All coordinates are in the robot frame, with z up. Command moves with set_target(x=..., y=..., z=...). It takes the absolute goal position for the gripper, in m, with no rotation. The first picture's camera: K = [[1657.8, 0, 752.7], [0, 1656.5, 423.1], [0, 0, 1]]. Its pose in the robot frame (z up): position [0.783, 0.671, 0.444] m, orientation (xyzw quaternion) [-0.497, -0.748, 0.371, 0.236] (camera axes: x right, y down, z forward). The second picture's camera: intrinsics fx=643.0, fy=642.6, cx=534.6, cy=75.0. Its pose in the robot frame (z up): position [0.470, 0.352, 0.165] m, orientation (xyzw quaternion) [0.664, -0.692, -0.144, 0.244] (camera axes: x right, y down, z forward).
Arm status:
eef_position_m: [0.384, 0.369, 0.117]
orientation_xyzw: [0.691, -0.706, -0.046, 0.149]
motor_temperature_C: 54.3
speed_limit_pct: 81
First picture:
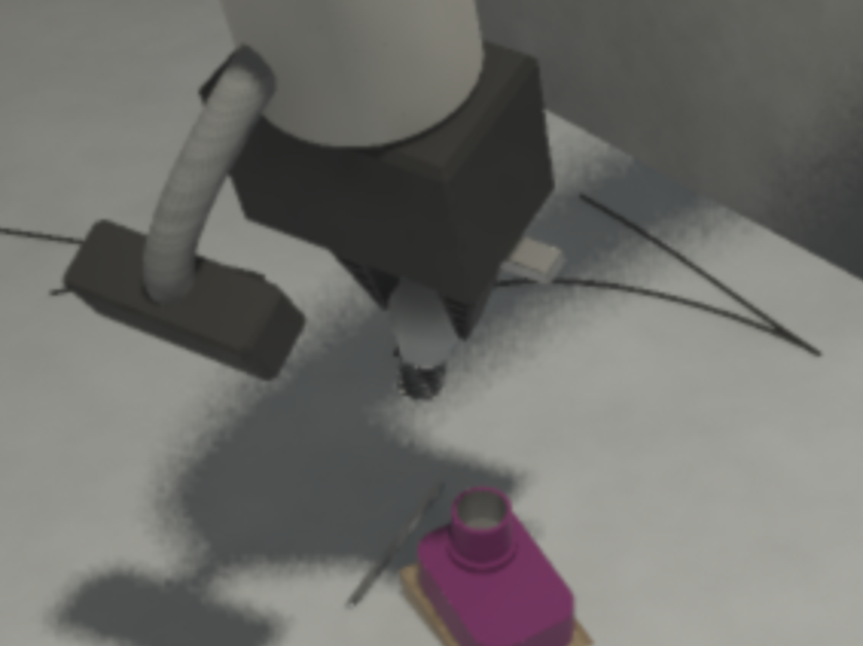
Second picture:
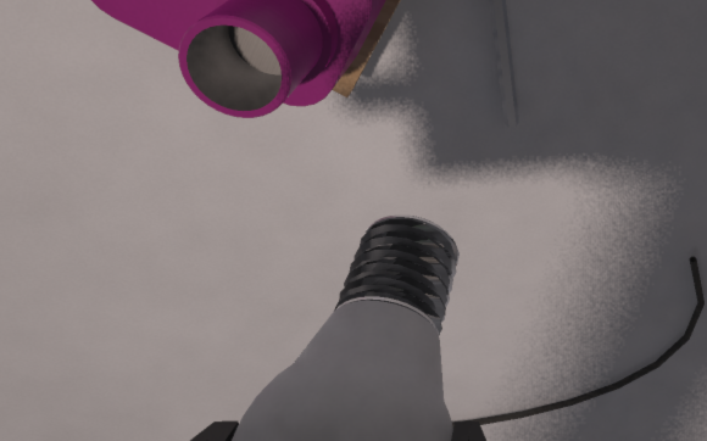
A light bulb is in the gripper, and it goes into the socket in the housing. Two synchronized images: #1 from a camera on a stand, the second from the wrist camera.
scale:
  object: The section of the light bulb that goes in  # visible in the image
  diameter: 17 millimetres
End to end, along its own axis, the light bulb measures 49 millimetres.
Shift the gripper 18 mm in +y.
set_target(x=0.384, y=0.387, z=0.117)
